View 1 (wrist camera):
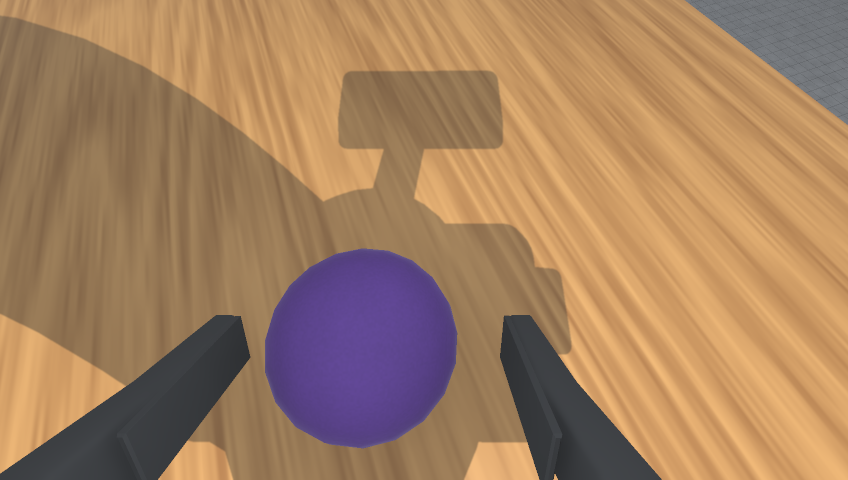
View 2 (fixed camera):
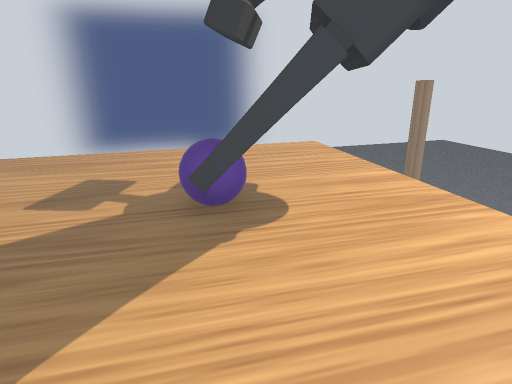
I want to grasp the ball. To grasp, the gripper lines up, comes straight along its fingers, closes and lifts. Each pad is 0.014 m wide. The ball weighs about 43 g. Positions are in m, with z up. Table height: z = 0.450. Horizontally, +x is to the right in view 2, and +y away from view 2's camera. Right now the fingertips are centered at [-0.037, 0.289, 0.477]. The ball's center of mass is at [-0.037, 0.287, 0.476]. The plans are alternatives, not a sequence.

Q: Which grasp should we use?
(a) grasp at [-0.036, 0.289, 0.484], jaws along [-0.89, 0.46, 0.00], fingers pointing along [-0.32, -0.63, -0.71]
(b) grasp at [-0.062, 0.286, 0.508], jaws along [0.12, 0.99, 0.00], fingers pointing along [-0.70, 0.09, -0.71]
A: (a)

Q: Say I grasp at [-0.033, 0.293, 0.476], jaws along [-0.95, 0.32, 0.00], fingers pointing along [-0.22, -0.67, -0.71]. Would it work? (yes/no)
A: yes

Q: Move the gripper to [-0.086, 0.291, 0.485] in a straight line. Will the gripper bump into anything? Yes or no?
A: No

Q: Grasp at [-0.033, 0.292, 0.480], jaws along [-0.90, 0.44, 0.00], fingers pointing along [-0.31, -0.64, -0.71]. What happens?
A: It's held firmly, and lifts cleanly.

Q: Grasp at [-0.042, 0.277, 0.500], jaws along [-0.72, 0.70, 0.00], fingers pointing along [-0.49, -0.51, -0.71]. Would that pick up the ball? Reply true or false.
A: false

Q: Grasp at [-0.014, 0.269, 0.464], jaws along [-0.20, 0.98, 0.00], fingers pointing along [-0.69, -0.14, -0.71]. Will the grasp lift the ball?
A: No
